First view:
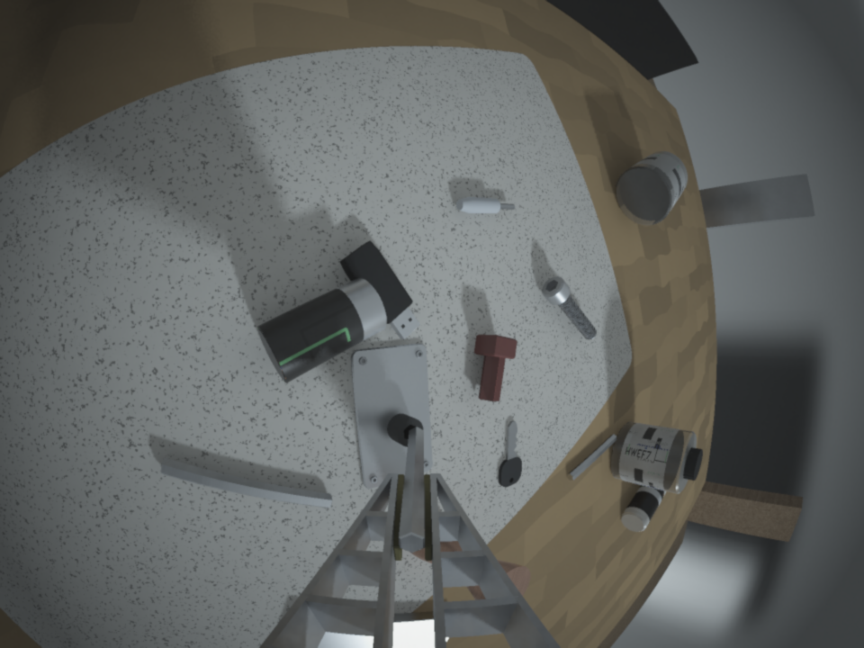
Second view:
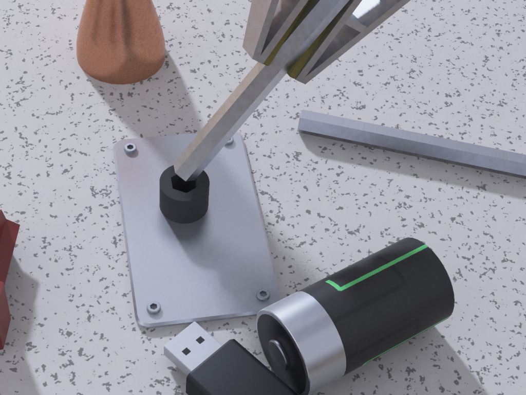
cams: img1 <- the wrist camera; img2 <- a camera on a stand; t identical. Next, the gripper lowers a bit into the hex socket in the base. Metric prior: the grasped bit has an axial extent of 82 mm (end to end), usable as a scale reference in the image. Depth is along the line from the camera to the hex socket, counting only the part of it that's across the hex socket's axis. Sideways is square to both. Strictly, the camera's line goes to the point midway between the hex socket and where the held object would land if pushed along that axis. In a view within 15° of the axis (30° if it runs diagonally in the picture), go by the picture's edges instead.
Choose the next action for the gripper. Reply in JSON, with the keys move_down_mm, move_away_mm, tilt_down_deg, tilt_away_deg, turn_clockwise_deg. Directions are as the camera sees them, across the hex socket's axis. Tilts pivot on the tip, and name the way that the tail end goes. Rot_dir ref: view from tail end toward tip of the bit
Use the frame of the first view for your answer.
{"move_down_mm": 0.7, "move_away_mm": -0.2, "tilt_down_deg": -21, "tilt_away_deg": 27, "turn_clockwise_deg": -2}

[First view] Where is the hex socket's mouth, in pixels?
(410, 432)

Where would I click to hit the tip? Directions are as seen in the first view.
(416, 434)

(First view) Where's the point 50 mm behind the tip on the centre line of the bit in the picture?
(414, 487)

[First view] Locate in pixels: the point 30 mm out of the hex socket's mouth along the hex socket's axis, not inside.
(446, 449)

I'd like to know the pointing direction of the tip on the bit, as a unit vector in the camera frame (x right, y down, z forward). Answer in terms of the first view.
[-0.02, -0.09, 1.00]

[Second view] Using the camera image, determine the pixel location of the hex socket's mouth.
(184, 181)

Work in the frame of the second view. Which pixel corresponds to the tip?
(183, 173)

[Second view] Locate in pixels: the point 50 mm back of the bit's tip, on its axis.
(282, 55)

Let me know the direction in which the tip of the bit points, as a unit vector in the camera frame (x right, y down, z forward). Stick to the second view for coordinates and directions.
[-0.59, 0.64, 0.50]

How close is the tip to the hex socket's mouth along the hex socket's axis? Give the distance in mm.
4.6 mm

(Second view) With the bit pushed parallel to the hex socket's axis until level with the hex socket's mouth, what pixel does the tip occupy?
(182, 183)

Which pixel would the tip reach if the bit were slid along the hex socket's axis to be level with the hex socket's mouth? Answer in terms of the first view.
(411, 431)

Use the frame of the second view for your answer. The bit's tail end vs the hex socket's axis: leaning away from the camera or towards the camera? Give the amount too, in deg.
Away, 10 deg
